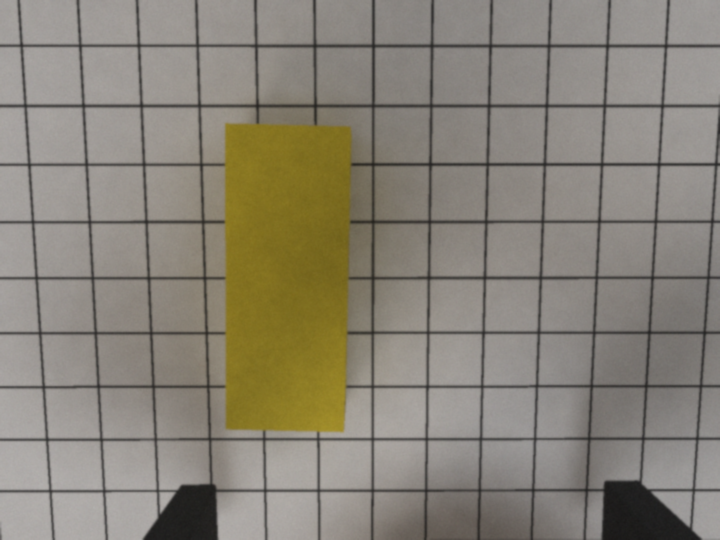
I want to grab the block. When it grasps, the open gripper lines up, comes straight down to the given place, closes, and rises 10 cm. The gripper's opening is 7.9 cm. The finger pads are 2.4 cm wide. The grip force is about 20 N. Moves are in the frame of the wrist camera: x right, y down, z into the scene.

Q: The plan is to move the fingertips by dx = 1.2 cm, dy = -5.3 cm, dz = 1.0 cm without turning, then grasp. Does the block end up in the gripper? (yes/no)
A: no
